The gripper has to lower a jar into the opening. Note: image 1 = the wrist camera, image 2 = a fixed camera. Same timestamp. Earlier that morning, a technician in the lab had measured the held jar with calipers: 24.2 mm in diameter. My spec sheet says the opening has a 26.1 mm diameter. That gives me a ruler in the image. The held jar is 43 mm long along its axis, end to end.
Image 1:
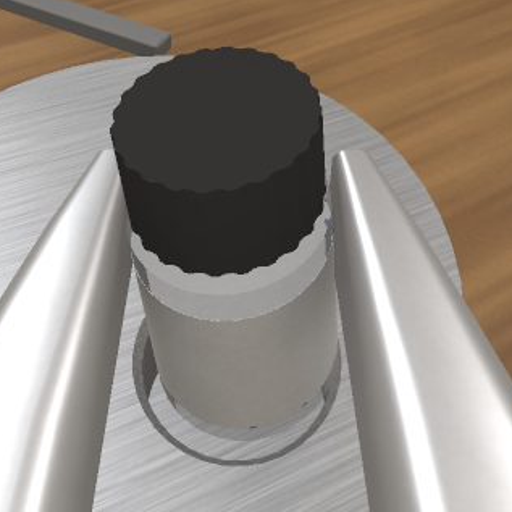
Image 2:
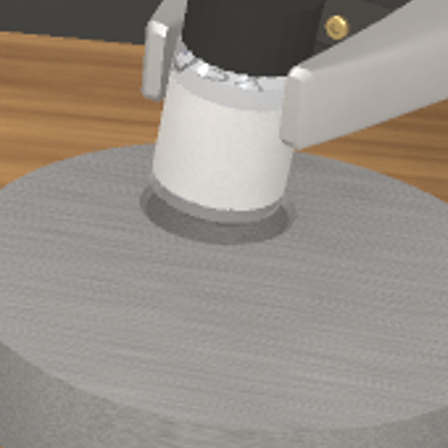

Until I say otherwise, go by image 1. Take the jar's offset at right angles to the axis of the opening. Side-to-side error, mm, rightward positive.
2 mm
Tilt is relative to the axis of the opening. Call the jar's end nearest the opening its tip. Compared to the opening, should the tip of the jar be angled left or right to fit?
Left.
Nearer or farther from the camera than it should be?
nearer
